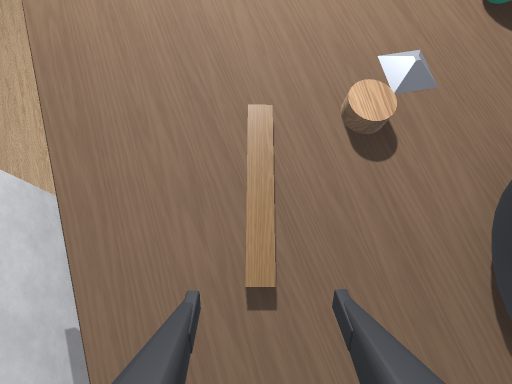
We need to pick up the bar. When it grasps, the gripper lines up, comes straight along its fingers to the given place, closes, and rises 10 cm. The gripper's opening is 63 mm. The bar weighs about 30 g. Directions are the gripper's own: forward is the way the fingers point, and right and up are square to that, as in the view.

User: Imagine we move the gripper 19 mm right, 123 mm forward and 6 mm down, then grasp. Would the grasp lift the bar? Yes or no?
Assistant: Yes
